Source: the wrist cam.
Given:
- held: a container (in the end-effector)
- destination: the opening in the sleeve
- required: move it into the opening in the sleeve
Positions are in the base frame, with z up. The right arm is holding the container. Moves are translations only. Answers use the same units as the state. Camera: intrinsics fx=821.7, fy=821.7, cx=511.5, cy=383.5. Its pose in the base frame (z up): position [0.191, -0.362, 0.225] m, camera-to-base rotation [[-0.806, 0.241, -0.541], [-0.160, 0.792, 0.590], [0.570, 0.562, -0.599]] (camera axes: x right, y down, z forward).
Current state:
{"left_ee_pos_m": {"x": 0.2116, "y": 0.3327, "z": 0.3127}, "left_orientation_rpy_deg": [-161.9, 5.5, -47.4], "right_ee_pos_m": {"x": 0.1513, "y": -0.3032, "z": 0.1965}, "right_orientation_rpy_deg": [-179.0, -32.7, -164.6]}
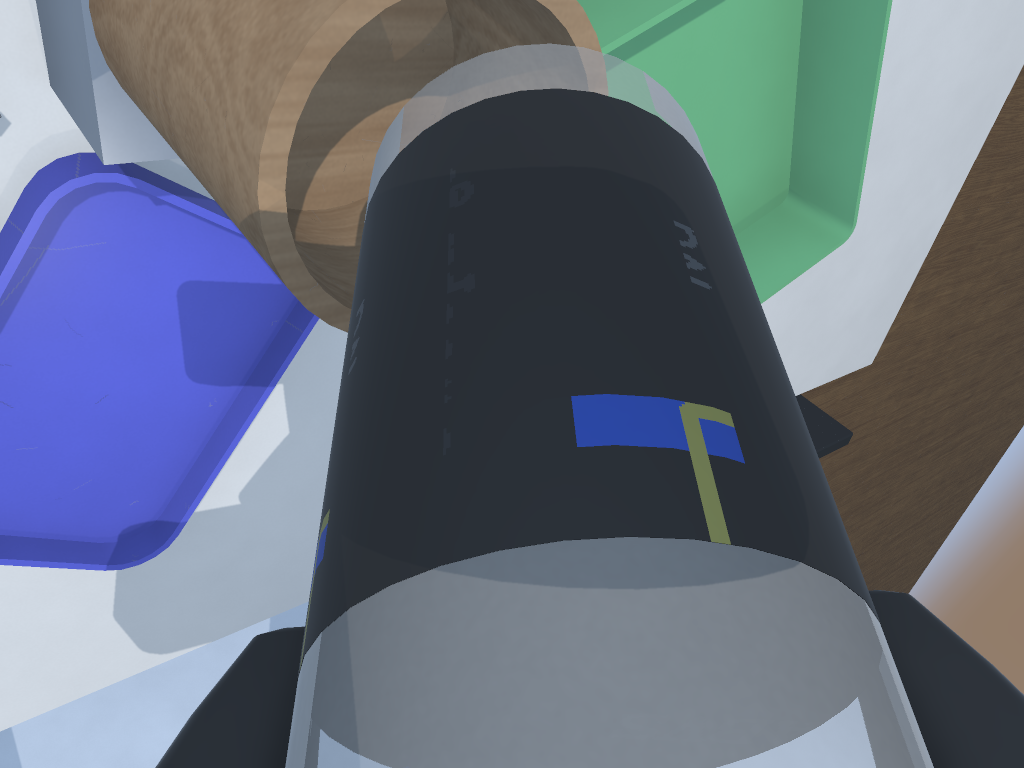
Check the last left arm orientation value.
[-161.9, 5.5, -47.4]
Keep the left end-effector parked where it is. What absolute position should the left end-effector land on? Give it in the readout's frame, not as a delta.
{"x": 0.2116, "y": 0.3327, "z": 0.3127}
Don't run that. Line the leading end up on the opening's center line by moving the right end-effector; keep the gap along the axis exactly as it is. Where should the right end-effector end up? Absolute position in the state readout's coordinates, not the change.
{"x": 0.1566, "y": -0.3022, "z": 0.1965}
